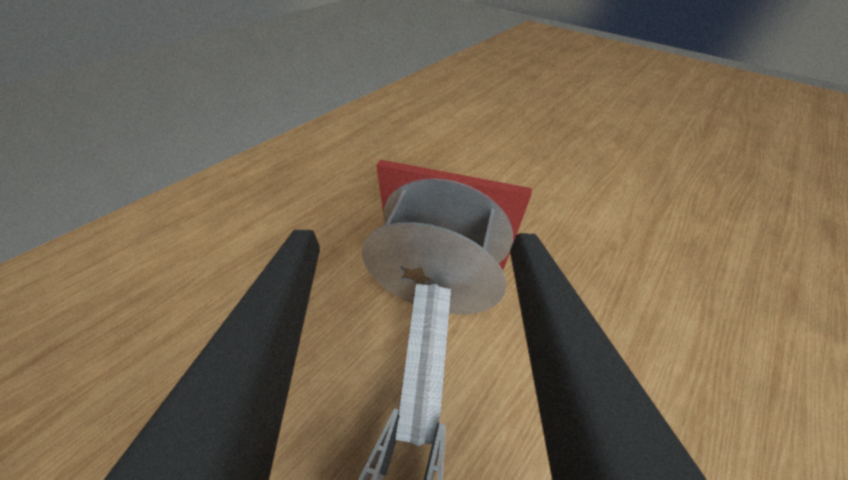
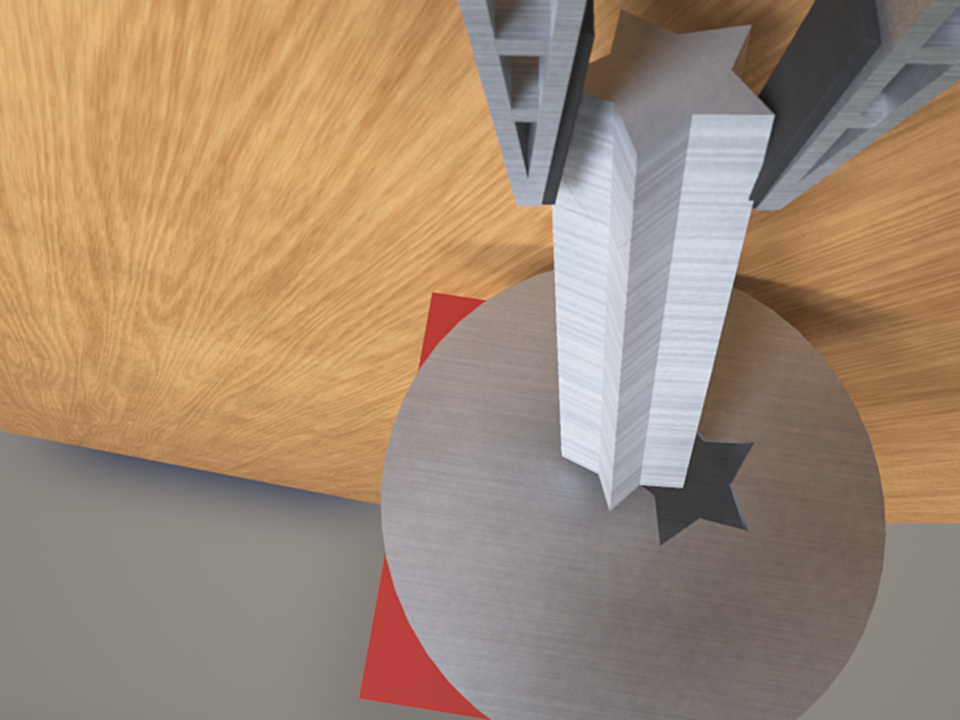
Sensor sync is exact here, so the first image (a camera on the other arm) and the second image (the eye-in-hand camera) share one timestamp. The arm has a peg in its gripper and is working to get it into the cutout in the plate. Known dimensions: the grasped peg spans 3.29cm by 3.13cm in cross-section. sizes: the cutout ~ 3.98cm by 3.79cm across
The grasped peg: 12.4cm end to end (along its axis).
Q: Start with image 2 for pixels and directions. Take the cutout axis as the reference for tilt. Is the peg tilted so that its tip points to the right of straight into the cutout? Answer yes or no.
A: yes
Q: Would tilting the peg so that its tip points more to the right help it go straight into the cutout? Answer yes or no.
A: no
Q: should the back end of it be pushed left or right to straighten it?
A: right
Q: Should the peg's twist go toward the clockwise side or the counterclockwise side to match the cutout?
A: clockwise
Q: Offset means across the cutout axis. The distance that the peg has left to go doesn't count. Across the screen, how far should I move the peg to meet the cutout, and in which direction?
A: 19 mm to the right
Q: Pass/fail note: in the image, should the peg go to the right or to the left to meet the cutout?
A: To the right
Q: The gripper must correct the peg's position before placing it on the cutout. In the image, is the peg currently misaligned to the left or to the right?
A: To the left
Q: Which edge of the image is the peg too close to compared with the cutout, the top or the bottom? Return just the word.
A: top
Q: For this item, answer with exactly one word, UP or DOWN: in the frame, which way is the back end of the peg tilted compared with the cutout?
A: UP
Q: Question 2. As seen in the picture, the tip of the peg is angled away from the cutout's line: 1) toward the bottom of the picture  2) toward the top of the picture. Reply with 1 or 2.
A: 1
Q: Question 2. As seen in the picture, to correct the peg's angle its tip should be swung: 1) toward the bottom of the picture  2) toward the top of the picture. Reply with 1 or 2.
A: 2
